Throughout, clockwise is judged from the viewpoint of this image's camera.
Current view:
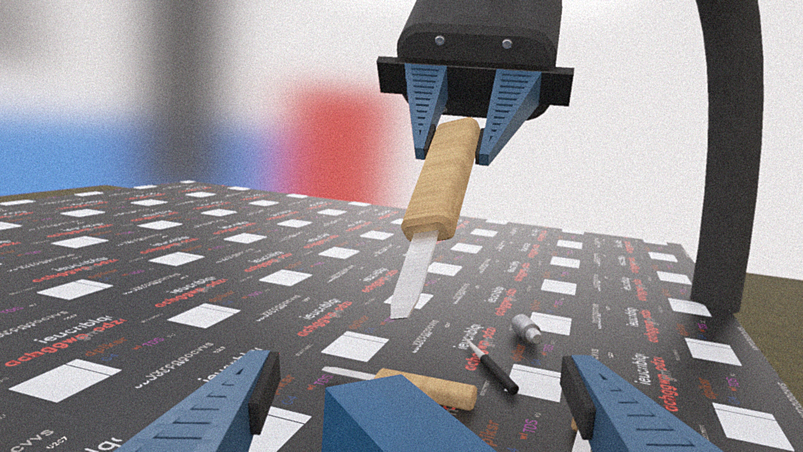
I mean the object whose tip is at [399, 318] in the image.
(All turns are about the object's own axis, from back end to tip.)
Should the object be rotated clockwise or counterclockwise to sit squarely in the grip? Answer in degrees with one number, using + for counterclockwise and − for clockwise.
-19.7
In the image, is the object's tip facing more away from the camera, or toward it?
toward
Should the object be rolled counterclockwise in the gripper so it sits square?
no
